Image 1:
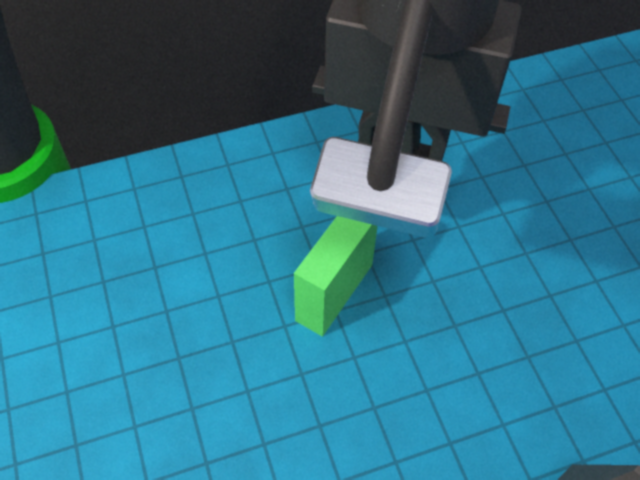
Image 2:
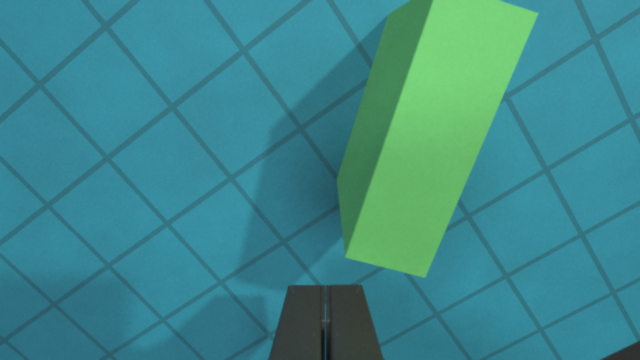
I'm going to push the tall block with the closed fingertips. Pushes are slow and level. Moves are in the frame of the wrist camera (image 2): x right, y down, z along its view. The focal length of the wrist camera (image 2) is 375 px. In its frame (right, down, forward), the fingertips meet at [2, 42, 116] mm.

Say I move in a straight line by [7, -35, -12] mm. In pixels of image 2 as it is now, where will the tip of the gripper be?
[350, 207]

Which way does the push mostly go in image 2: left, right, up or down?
up

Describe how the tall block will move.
It slides, and turns clockwise by about 5° (seen from above).

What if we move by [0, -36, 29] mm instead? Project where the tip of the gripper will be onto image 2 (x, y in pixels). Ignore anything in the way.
[324, 197]

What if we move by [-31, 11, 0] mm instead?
[223, 351]

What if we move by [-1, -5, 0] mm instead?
[321, 300]

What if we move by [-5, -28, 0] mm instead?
[307, 228]
